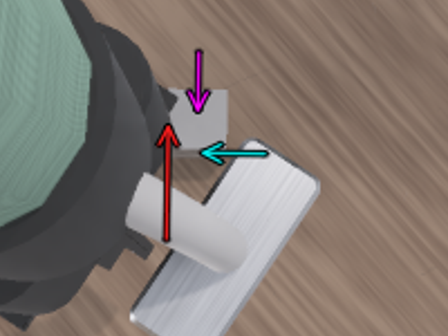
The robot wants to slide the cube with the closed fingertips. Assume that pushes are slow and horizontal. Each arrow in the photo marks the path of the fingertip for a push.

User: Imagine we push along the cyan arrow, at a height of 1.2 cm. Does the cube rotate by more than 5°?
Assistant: Yes
